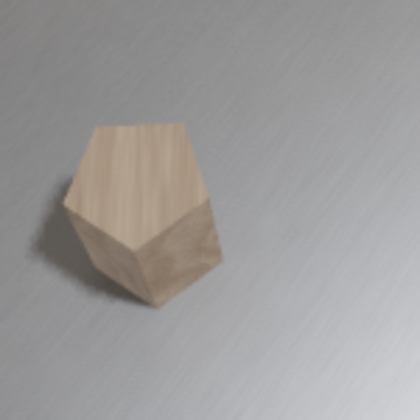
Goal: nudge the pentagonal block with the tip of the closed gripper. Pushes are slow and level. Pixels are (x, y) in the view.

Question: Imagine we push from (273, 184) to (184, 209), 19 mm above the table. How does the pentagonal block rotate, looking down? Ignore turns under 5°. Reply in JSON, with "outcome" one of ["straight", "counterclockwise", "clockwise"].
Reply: {"outcome": "straight"}
